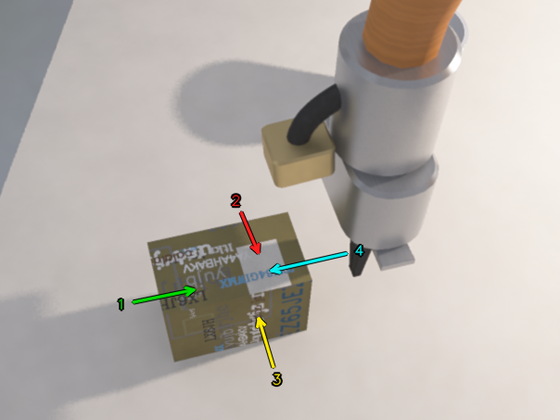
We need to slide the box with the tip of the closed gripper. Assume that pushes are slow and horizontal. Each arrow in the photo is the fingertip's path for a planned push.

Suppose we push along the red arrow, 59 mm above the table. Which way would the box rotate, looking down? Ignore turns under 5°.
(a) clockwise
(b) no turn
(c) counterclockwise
a
